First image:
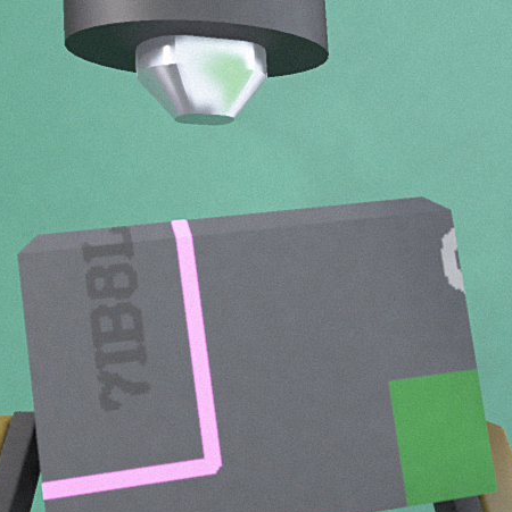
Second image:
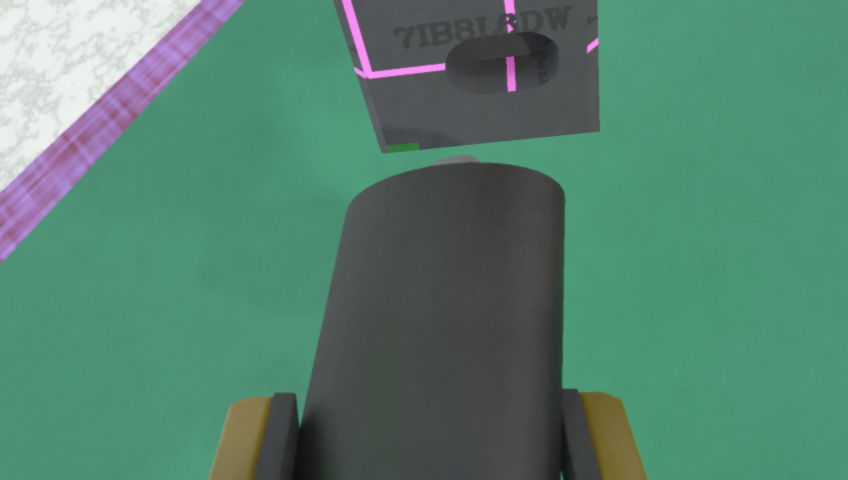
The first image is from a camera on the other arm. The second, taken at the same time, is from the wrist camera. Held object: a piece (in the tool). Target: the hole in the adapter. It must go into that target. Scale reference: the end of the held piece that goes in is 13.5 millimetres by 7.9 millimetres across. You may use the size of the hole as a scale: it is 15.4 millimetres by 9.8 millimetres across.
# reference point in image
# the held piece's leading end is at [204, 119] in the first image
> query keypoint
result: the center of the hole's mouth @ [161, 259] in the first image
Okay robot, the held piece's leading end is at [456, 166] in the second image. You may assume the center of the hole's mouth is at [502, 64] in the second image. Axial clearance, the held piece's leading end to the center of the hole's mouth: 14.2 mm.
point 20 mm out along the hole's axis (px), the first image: [135, 56]
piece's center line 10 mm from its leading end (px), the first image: [200, 24]
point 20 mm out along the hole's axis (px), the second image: [507, 178]
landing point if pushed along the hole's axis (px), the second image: [457, 88]
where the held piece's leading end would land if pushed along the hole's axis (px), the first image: [223, 258]
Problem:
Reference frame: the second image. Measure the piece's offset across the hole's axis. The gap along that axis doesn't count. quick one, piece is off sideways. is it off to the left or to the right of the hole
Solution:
to the left
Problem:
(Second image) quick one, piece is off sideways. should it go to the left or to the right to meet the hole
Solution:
to the right
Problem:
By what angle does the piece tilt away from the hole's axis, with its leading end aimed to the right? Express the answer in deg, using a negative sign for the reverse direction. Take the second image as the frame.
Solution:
5
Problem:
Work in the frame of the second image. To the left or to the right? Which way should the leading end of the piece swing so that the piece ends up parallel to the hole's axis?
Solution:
left
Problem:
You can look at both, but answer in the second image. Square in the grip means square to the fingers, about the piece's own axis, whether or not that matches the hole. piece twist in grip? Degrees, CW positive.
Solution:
-21°
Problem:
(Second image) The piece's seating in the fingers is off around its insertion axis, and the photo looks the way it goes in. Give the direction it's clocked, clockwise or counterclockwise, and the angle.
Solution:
counterclockwise, 21°
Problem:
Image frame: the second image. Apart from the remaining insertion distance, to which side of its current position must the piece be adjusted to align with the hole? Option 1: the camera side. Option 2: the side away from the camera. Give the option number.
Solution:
1
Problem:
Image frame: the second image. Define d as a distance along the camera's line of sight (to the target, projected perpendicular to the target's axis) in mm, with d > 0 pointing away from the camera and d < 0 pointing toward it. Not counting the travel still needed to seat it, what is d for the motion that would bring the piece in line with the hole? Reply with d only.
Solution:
-4
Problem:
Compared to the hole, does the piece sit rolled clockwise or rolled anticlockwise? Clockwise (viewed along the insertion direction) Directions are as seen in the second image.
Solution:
anticlockwise
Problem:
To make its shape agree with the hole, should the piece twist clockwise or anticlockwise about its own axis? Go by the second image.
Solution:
clockwise
